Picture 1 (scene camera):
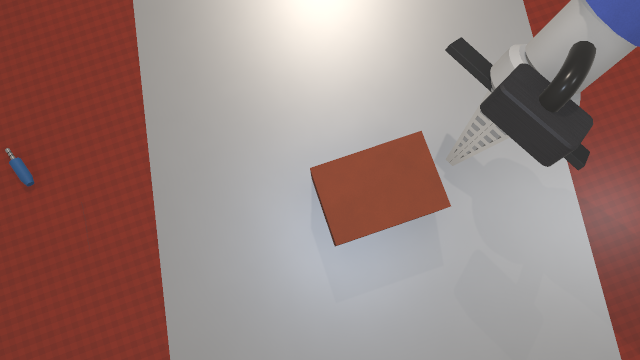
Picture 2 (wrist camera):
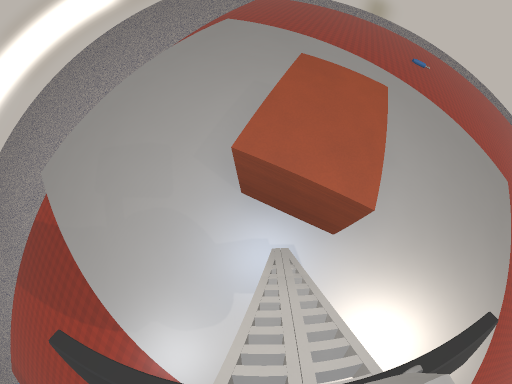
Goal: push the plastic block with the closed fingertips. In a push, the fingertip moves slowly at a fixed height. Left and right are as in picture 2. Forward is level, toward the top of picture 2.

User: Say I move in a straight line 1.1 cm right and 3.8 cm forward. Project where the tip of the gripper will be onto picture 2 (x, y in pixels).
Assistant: [296, 185]

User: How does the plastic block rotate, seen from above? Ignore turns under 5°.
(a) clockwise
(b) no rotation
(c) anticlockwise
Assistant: b

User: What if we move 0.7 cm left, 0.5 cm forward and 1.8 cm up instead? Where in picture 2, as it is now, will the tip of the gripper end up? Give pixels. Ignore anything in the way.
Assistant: [266, 238]
